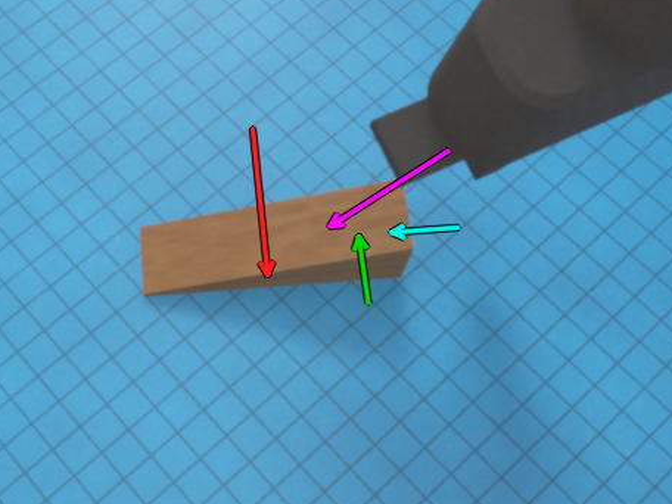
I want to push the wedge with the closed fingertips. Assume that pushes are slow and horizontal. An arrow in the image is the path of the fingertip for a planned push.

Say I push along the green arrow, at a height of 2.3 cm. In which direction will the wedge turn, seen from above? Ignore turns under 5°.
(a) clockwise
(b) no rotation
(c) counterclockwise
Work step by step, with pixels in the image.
The push goes from [368, 302] to [358, 236].
In the image, it goes mostly up.
The center of mass is at [306, 240]. Projected to the push's height, it's at [308, 230].
The push's line passes right of the center of mass.
Pushing up, right of the center of mass, turns it counterclockwise.
Answer: c
